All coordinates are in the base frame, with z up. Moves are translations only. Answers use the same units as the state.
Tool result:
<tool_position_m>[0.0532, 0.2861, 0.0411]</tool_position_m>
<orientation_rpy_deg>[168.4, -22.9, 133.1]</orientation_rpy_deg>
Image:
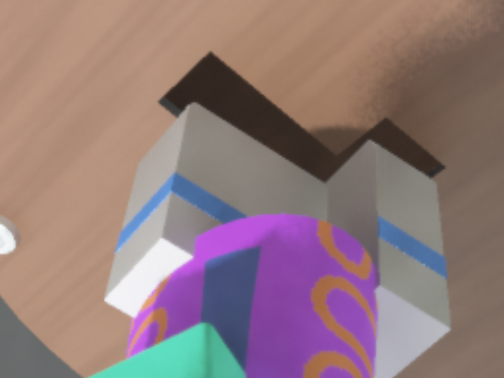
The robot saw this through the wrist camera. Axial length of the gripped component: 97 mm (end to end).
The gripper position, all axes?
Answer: [0.0532, 0.2861, 0.0411]
